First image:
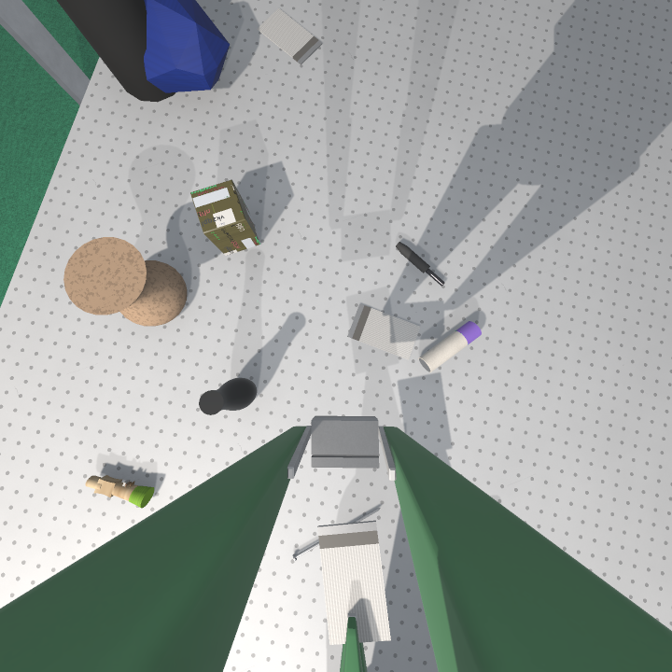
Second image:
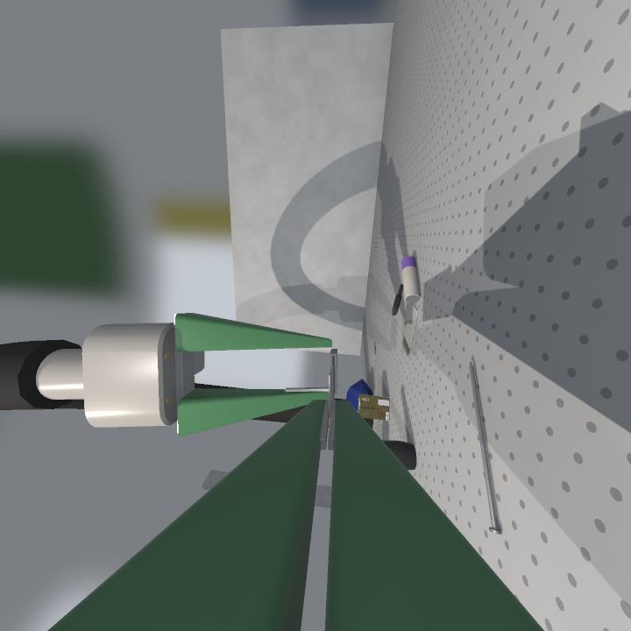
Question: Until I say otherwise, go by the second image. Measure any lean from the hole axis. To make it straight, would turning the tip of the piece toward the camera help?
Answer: Yes

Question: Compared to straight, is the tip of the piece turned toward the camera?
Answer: No
